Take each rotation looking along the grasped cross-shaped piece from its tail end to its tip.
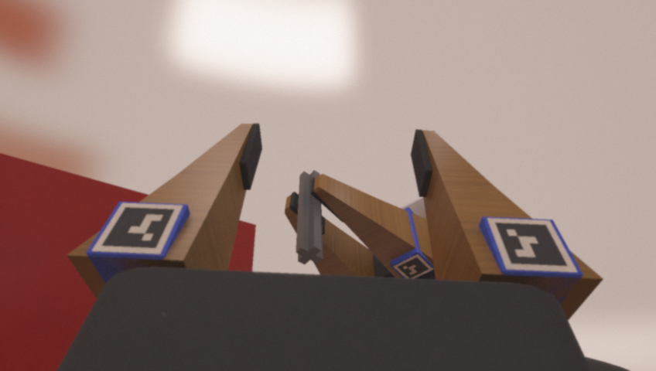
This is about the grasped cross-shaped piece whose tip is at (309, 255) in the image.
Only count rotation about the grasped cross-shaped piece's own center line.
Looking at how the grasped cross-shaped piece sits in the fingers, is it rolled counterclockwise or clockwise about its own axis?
clockwise
